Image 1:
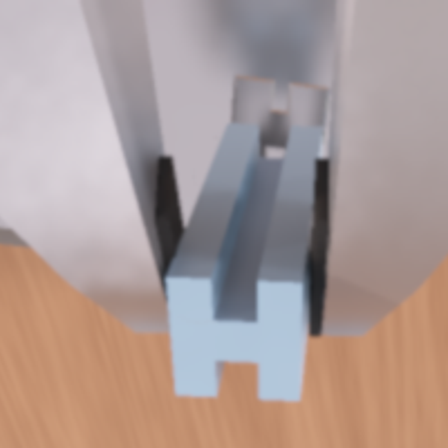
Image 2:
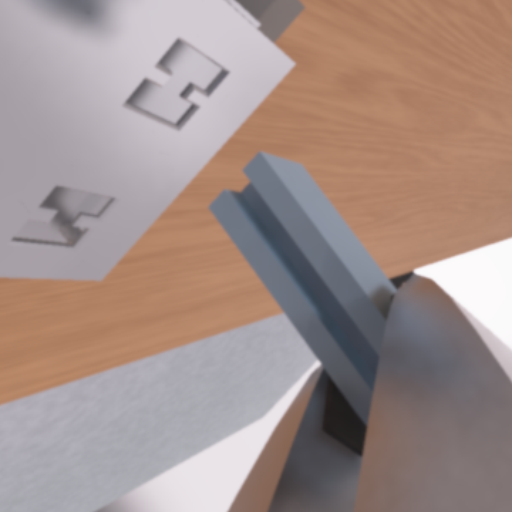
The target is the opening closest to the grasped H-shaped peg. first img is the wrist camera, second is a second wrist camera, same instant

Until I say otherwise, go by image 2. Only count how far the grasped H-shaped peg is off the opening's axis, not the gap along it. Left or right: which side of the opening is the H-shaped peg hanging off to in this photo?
left
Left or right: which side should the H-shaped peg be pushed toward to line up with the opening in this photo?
right
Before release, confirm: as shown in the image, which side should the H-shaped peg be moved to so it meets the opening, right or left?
Right
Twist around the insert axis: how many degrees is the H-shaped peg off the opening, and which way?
6°, counterclockwise
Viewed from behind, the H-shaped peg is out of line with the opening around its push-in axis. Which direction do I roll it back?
Clockwise
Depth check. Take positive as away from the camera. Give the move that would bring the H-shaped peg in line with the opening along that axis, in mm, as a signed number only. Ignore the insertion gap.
+2.0
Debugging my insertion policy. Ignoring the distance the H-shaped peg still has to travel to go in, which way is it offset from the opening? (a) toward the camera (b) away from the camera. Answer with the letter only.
a
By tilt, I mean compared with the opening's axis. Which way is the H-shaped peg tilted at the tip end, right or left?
Right
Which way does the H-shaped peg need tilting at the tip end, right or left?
Left
